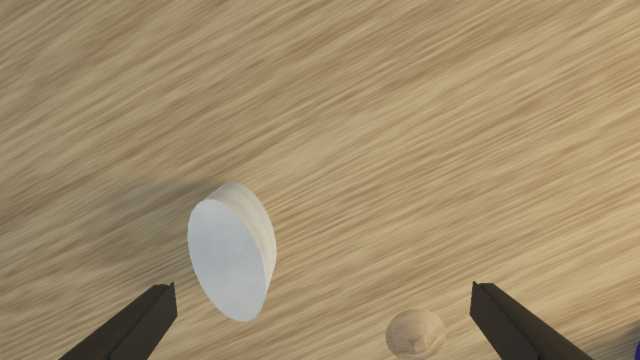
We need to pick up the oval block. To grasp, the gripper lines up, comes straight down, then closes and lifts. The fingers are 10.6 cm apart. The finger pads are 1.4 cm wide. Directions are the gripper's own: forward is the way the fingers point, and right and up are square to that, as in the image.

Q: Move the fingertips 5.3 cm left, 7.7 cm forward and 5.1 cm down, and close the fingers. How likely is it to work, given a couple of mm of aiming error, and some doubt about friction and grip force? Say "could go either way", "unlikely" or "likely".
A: unlikely

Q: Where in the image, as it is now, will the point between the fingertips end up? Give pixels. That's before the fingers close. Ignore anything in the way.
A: (238, 301)

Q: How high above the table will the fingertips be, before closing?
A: 1.5 cm
